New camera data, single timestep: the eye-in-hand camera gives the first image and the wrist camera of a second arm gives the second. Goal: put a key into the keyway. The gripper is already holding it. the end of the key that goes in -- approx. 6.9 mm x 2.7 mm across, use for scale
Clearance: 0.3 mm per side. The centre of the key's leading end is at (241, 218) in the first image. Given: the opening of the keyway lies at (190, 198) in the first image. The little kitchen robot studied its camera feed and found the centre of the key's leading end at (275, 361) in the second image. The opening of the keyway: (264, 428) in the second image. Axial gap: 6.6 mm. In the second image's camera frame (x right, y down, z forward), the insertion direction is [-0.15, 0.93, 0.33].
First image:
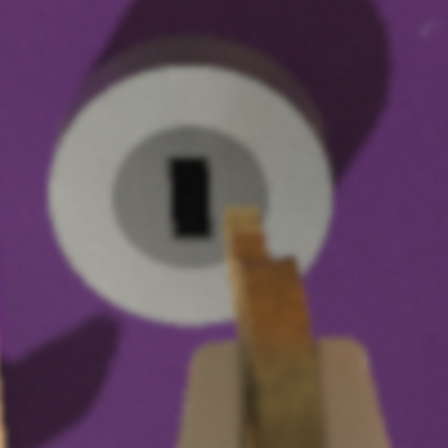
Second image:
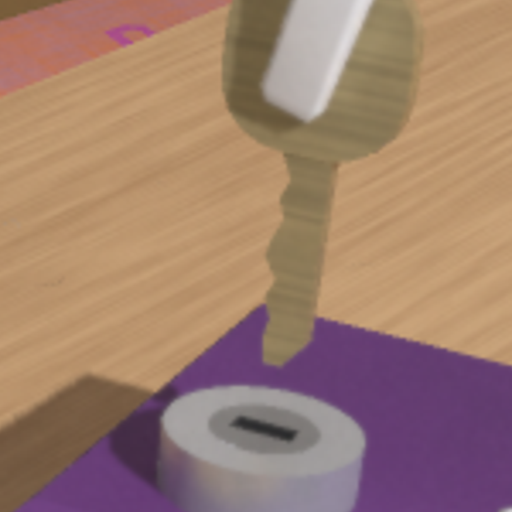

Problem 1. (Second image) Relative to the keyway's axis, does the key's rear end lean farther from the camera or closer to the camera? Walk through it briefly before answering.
If it were straight, the key would be seen about 67° from end-on
It's seen about 71° from end-on
Its rear end leans 71 - 67 = 4° farther from the camera, so its tip points closer to the camera
Answer: farther
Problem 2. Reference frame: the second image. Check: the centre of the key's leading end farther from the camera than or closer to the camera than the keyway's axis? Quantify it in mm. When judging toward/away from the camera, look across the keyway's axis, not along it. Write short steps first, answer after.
The second image: tip at (275, 361), keyway at (264, 428)
The first image: tip at (241, 218), keyway at (190, 198)
Let g be the gap along the axis, d the offset away from the second image's camera, and s the offset to the right in the second image
s ≈ 0.2 mm
In the second image it looks 7.8 mm out along the axis: 0.91 g + 0.42 d = 7.8
In the first image it looks 4.1 mm across the axis (right is positive): 0.93 d + 0.37 s = 4.1
Solving: g = 6.6 mm, d = 4.3 mm
Answer: 4.3 mm farther
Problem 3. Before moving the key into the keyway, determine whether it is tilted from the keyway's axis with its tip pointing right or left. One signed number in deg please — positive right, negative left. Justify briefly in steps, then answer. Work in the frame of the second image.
Tip at (275, 361)
20 mm back along its center line: (301, 193)
If it were straight, that would be at (298, 196)
The difference has a component of 2.1 px right
At about 8.99 px/mm, that's 2.1 / 8.99 = 0.2 mm
Its rear end leans asin(0.2 / 20) = 1° that way, so its tip points left
Answer: -1
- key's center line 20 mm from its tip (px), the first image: (261, 329)
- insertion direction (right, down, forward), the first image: [-0.04, -0.32, 0.95]
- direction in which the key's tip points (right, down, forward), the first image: [-0.11, -0.31, 0.94]
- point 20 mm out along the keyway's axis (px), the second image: (287, 264)
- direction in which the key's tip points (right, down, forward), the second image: [-0.16, 0.95, 0.26]
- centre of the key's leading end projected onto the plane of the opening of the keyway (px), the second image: (268, 413)
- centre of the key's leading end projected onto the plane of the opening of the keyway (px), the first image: (241, 184)
